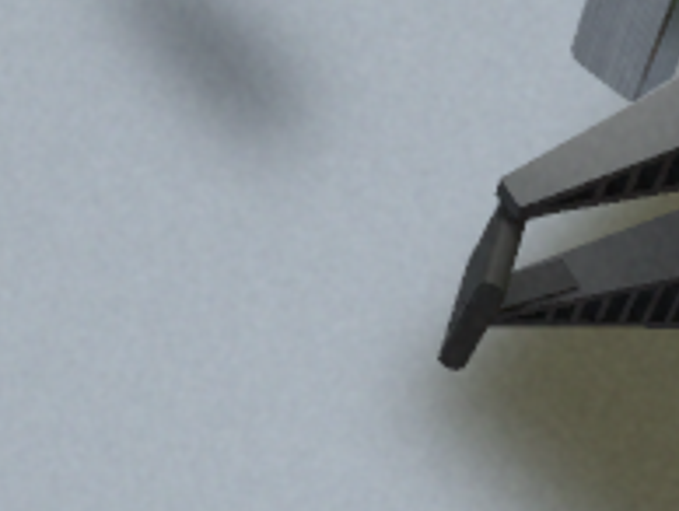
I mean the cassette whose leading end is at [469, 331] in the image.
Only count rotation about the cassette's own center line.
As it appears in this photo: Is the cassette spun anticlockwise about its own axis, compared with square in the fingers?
No
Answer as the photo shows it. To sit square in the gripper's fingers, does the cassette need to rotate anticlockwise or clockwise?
Anticlockwise
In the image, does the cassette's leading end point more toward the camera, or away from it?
Toward
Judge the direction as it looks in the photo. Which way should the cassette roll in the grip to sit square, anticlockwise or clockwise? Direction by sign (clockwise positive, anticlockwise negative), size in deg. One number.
-8
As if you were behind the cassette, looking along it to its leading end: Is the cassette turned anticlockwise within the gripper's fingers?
Yes
